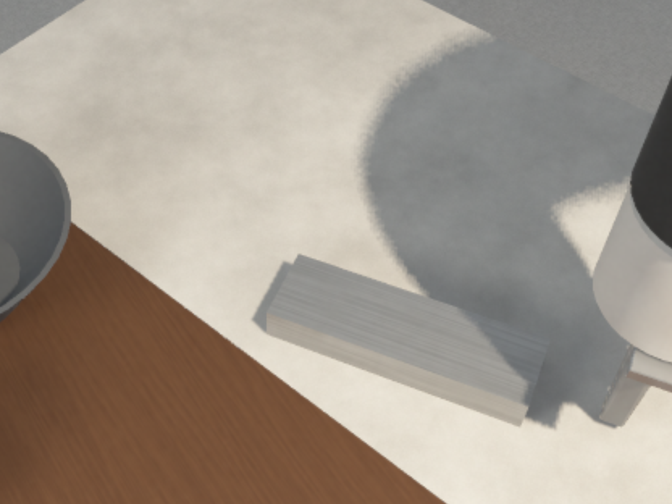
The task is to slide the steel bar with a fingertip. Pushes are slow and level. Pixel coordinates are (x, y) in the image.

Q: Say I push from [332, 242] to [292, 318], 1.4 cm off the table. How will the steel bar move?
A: It slides, and turns counterclockwise by about 25° (seen from above).
